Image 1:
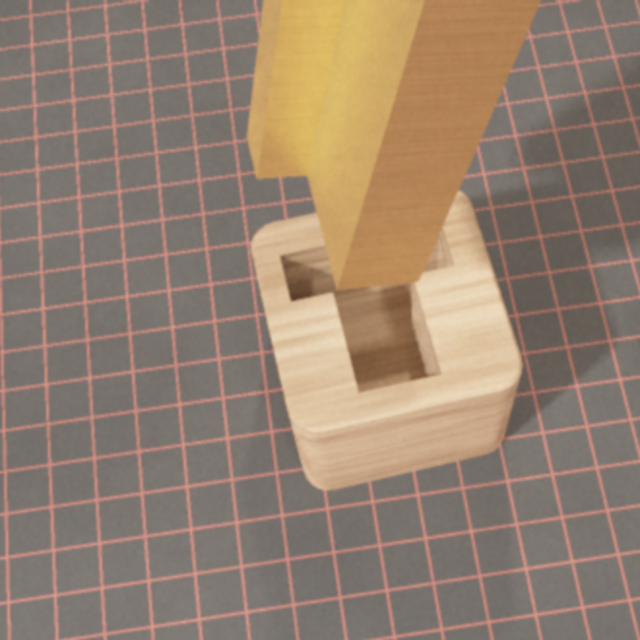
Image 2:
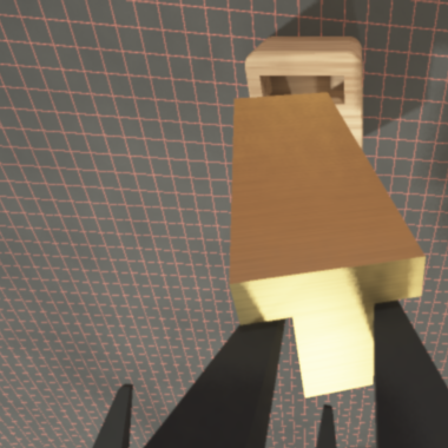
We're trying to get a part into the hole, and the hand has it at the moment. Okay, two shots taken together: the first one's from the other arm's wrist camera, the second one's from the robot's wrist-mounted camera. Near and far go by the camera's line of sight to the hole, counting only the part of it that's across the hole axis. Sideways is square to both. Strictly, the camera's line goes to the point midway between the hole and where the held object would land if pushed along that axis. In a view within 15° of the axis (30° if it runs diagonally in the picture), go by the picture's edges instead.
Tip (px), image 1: x=356, y=206
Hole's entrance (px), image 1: x=379, y=308
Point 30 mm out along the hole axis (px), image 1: x=377, y=246
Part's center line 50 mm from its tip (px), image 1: x=406, y=35
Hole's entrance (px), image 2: x=305, y=118
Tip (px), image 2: x=287, y=141
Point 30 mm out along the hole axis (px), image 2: x=299, y=137
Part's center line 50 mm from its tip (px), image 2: x=298, y=186
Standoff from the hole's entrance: 43.3 mm
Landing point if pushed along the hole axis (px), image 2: x=298, y=113
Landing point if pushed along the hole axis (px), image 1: x=362, y=302
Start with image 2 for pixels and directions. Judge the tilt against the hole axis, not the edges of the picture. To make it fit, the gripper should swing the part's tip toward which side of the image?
Right
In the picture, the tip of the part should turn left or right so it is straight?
right
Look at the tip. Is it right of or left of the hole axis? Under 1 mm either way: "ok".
Left
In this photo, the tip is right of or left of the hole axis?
Left
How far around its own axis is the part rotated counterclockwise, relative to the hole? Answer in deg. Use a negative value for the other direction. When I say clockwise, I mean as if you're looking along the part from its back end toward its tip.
0
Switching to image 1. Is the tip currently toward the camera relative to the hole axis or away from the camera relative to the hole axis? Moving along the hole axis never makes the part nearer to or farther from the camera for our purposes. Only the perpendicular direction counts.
Away
